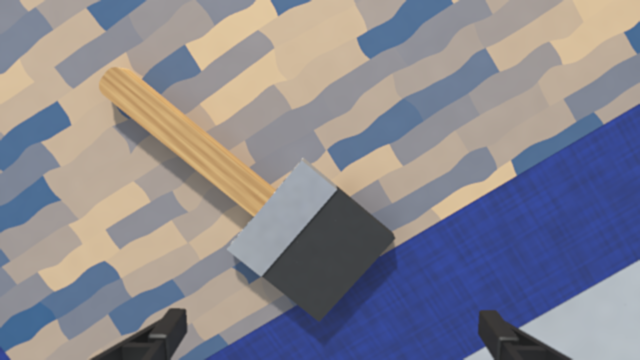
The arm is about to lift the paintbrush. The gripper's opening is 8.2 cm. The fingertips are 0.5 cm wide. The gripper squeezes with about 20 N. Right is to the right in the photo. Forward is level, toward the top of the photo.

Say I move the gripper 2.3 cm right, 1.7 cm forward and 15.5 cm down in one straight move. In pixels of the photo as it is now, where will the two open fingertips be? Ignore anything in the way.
(302, 173) and (436, 173)

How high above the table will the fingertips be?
-0.8 cm

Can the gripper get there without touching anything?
No.

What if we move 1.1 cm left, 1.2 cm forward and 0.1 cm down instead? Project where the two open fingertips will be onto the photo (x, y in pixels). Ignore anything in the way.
(146, 277) and (438, 278)

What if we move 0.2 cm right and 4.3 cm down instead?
(227, 265) and (445, 266)
